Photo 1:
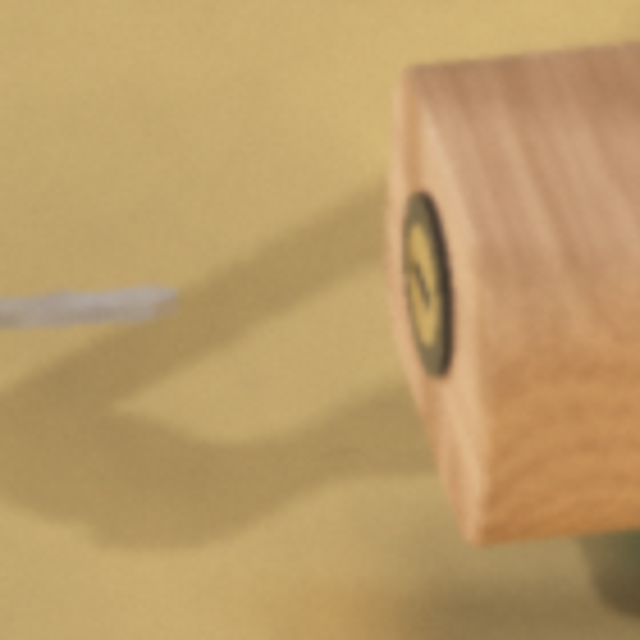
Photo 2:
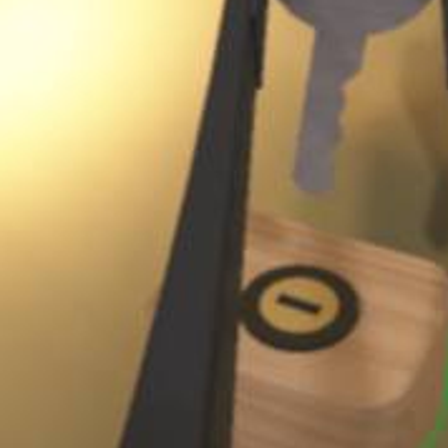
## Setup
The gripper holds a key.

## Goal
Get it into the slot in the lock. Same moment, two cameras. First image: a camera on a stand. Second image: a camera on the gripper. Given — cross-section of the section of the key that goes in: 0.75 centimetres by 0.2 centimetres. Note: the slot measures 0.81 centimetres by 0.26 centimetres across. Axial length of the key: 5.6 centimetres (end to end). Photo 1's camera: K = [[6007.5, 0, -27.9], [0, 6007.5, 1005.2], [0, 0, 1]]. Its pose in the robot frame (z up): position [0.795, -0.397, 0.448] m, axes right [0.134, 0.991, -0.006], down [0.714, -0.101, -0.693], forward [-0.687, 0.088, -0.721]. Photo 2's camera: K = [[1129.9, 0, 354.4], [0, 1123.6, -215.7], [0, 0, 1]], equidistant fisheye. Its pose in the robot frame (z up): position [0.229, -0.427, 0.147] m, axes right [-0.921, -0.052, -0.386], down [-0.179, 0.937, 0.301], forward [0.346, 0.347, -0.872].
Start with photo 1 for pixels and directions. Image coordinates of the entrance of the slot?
[422, 285]
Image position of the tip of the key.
[177, 300]
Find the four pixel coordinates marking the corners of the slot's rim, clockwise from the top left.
[415, 253], [431, 298], [430, 317], [414, 271]
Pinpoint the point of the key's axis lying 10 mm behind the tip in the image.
[88, 306]
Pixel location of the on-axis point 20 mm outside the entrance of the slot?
[246, 305]
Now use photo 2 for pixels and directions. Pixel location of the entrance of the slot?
[299, 304]
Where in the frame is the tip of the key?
[312, 191]
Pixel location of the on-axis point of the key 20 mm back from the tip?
[330, 92]
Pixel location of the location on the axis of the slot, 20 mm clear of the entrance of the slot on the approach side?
[298, 221]
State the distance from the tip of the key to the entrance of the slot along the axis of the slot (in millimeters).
27
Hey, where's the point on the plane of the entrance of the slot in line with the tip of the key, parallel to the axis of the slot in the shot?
[312, 308]
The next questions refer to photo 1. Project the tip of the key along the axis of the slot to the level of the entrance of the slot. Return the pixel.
[417, 272]
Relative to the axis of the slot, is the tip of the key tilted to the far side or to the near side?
Near side
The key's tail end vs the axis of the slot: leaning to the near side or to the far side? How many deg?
7° to the far side
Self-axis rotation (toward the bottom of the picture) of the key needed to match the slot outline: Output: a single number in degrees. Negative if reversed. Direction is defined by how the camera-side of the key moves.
23
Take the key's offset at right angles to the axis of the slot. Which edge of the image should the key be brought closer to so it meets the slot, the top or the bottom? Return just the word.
bottom
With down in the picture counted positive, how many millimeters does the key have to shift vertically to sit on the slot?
1 mm
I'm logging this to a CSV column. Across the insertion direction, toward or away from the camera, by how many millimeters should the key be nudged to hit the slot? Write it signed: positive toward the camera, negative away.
2
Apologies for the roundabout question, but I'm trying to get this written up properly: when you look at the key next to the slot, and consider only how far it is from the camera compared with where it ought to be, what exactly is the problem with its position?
It's too far from the camera
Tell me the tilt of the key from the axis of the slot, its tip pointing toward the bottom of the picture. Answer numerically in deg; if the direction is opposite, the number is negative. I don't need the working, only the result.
3
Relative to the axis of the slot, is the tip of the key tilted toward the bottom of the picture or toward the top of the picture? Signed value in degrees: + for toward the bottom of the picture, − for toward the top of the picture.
3
